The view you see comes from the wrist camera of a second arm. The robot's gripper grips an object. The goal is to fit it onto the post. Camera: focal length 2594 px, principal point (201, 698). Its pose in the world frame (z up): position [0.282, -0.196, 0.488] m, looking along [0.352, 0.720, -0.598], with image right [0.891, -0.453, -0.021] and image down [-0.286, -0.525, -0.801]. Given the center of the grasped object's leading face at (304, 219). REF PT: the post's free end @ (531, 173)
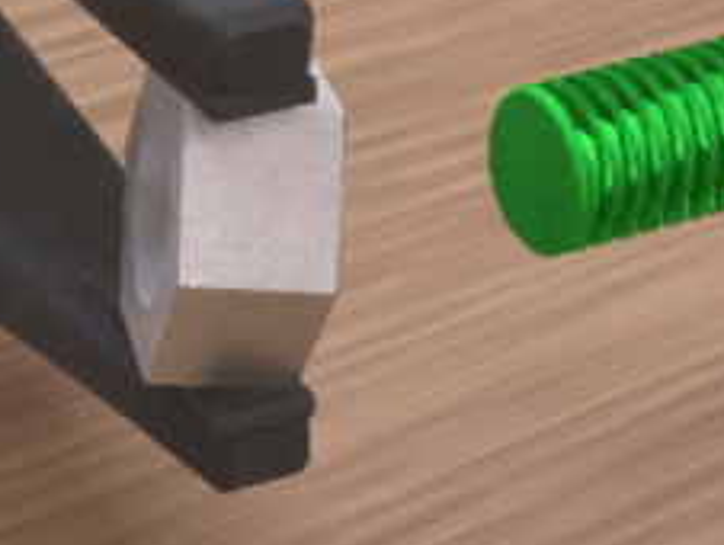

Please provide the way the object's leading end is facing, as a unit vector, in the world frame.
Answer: [0.94, -0.29, -0.16]

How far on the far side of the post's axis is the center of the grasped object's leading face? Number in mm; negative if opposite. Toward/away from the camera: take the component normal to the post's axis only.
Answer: 2.1

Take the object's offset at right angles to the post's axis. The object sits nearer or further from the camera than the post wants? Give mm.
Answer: Further, 2.1 mm.

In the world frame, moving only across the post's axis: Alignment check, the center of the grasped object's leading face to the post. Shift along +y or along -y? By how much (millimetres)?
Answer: -y, 2.3 mm

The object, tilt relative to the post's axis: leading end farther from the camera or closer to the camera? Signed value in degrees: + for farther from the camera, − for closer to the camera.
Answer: -11

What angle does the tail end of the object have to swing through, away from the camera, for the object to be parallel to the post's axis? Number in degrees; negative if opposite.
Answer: -11

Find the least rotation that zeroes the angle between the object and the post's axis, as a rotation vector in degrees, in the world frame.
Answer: [0, -10, 17]

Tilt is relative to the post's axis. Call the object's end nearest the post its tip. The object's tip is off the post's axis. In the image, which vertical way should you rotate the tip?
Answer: Up

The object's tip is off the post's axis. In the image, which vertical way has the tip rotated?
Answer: Down
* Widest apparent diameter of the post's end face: 164 px
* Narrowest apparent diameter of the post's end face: 83 px
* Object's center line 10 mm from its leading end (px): (191, 212)
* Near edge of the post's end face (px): (572, 163)
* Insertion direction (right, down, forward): [0.89, -0.29, 0.35]
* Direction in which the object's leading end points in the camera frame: [0.98, 0.02, 0.22]
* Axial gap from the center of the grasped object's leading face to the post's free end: 21.8 mm
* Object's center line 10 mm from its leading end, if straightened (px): (201, 245)
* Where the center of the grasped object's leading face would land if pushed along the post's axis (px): (517, 165)
